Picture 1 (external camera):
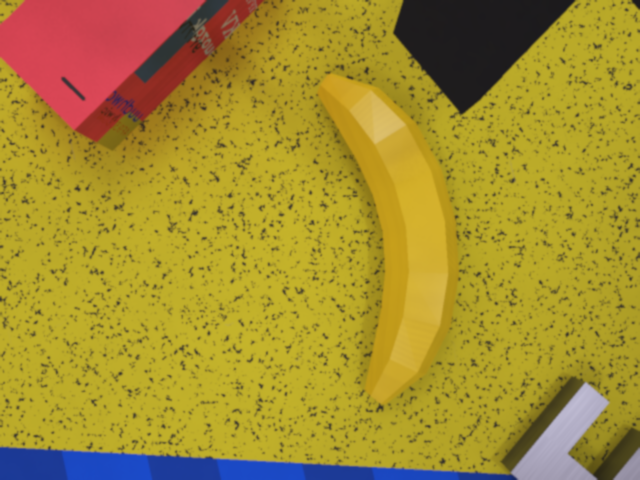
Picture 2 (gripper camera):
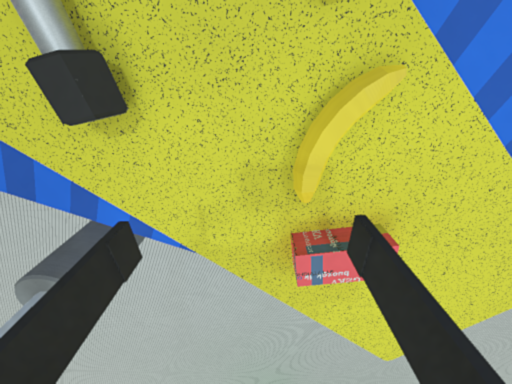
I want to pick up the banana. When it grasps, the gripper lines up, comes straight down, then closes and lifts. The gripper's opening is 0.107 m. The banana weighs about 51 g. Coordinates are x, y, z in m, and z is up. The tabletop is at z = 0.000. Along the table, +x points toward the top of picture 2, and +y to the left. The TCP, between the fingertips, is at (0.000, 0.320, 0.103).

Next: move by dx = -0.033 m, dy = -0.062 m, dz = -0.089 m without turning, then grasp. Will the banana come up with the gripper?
No
